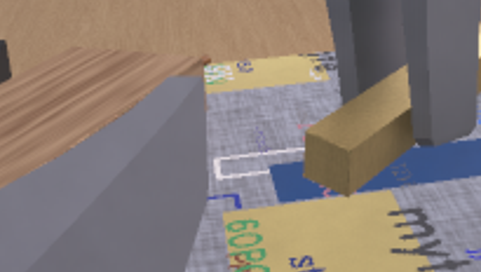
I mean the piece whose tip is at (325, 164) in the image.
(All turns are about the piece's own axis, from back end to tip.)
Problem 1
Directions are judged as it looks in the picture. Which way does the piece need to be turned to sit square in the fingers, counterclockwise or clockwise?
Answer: Counterclockwise
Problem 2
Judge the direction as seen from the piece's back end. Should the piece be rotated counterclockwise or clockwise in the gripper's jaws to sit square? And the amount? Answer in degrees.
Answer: 19° clockwise
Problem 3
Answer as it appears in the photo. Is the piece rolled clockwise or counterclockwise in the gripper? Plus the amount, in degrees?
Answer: 19° clockwise
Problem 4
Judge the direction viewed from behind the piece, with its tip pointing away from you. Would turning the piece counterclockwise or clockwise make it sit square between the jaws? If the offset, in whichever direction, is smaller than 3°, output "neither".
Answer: Clockwise
